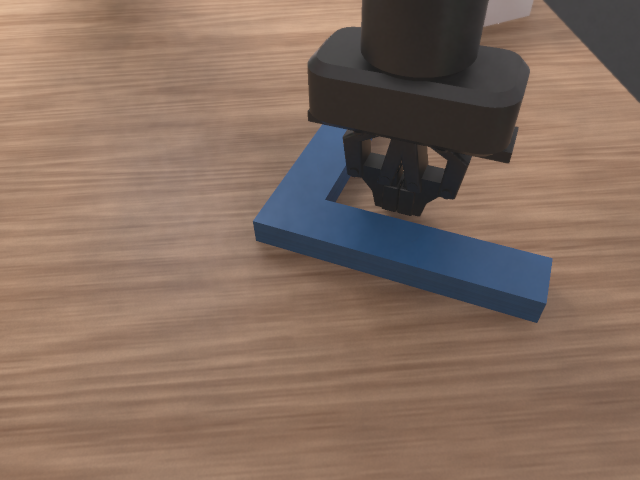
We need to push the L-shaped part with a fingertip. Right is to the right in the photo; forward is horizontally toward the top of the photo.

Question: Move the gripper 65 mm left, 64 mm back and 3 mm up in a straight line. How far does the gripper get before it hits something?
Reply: About 12 mm
